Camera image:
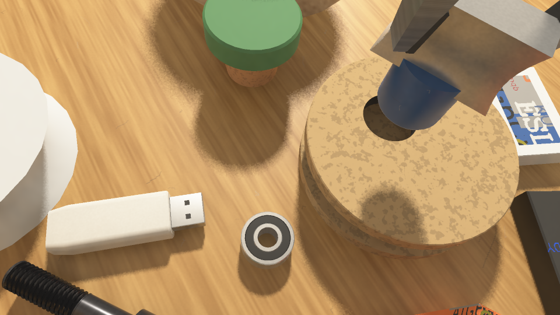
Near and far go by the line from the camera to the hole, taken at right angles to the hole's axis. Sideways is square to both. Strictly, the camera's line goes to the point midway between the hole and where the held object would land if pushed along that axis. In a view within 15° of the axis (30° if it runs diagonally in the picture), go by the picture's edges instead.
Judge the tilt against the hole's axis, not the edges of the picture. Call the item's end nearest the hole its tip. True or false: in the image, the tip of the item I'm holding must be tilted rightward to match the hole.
True
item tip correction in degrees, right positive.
2
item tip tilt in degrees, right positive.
-2
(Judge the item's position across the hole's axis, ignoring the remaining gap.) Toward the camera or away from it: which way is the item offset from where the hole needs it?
Toward
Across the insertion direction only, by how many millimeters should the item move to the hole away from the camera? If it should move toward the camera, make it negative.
+12 mm
